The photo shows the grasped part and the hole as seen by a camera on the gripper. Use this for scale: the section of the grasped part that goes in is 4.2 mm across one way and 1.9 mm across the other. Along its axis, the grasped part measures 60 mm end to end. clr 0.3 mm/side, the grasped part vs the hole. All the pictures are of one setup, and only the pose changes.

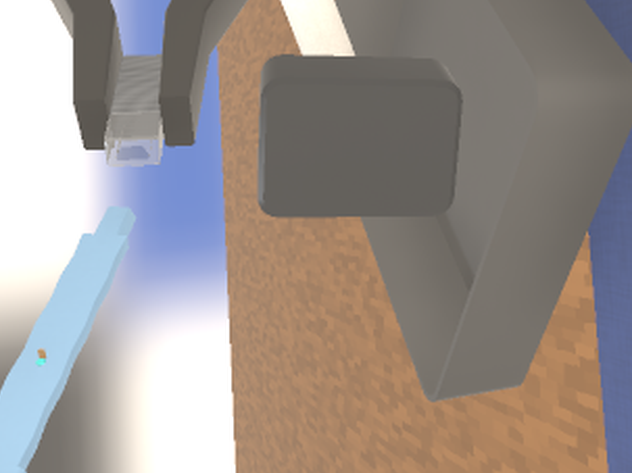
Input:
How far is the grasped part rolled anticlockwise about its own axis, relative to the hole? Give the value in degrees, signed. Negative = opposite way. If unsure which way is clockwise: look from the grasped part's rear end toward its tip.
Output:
2
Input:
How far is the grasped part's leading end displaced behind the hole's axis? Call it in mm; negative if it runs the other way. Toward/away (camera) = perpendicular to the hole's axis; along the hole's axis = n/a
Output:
-1
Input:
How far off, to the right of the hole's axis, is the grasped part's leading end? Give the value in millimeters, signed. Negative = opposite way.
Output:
0
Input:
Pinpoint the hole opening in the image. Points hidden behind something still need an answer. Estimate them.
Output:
(132, 153)

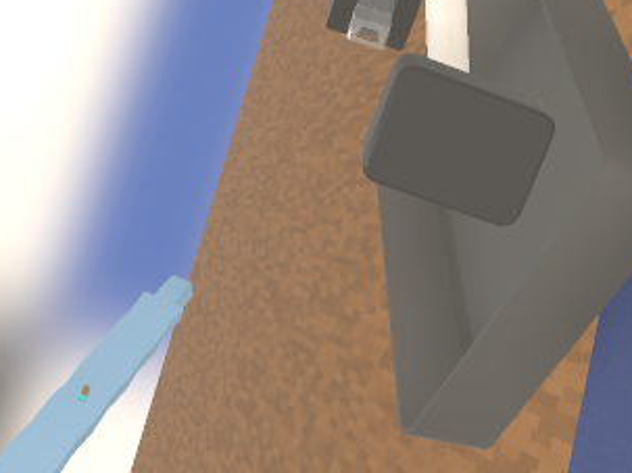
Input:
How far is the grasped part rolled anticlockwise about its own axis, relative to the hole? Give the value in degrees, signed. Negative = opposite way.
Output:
-1
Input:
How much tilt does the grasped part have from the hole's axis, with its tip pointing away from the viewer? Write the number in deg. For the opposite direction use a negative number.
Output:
5
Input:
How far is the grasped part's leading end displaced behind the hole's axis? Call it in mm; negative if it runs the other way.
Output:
14
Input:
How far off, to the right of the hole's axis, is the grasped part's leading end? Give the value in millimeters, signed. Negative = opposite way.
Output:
-18
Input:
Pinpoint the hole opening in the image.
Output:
(368, 34)
